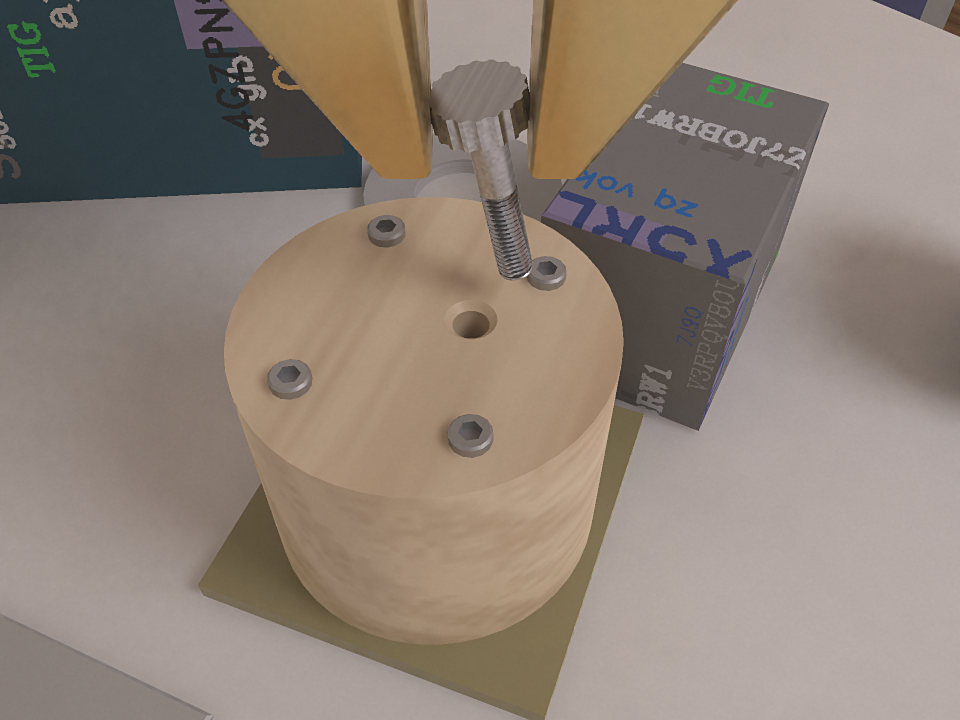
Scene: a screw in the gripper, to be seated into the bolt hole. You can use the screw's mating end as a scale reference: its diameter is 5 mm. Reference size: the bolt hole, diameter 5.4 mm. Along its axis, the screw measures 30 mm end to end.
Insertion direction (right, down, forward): [0.00, 0.64, 0.77]
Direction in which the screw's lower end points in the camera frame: [0.18, 0.62, 0.76]
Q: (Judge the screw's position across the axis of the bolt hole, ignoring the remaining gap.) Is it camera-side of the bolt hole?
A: No.
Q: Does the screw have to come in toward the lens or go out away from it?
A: in
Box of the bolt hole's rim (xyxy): [452, 305, 489, 333]
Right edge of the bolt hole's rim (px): (489, 319)
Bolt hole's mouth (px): (470, 319)
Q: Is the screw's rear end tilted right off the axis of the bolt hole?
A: No
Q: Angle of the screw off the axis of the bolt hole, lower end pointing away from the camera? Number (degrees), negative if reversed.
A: +1
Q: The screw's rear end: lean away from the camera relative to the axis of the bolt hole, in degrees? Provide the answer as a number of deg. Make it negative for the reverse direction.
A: -1
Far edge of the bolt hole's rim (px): (471, 305)
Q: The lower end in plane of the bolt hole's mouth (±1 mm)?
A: No
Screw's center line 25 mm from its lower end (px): (483, 122)
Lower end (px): (515, 268)
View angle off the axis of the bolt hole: 42 degrees
